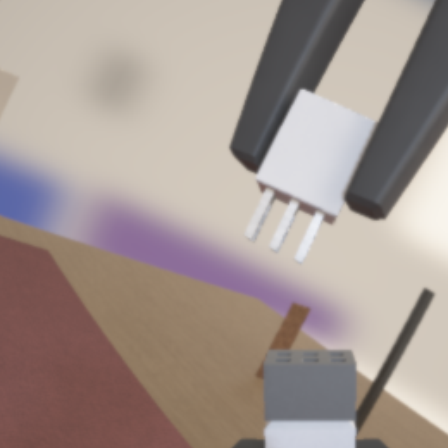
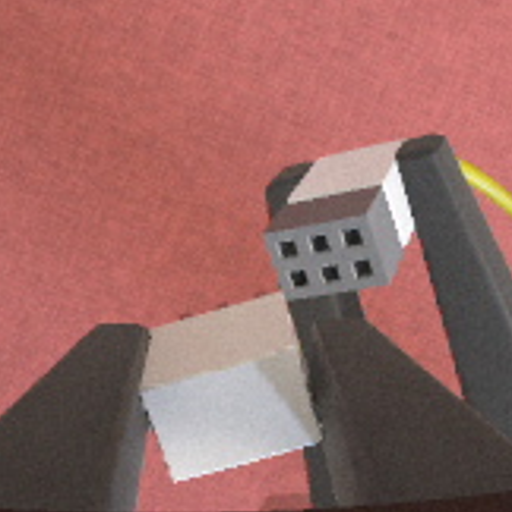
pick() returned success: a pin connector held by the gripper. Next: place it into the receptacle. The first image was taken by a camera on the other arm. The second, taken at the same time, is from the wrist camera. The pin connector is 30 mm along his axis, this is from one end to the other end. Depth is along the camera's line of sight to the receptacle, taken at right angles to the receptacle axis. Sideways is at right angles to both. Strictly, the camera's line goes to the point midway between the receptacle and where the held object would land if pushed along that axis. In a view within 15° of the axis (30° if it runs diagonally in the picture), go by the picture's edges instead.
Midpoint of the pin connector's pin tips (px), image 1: (273, 250)
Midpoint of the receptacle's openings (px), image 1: (310, 356)
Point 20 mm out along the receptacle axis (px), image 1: (310, 250)
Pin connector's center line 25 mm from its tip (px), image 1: (329, 134)
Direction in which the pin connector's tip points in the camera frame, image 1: [-0.42, 0.90, -0.05]
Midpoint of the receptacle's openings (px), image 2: (324, 259)
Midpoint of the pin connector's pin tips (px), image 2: (229, 325)
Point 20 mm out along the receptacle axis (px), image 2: (281, 331)
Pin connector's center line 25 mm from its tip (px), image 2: (231, 400)
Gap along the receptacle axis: 0.020 m
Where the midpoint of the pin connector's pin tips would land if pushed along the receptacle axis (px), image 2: (278, 255)
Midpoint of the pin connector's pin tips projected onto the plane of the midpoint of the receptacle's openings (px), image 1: (274, 354)
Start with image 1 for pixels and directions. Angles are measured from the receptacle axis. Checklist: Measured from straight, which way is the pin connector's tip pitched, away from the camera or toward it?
The tip is pitched 6° toward the camera.
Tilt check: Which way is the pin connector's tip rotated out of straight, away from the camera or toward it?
The tip is rotated 6° toward the camera.
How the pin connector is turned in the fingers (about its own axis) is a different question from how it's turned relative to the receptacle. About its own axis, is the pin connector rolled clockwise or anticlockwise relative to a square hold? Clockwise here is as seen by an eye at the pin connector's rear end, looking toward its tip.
Anticlockwise
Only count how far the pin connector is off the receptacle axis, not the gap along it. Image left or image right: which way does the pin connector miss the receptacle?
Image left
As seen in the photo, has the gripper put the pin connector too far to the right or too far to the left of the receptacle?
It has put it too far to the left.
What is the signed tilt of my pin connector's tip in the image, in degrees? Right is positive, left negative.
-25°
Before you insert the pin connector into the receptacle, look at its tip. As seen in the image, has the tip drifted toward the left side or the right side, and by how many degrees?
The left side, 25 degrees
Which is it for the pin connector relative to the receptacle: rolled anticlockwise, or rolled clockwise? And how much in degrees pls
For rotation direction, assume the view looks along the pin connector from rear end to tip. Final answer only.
Clockwise, 1°
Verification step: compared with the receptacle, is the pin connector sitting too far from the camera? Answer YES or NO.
YES
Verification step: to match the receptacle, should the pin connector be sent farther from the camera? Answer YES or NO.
NO
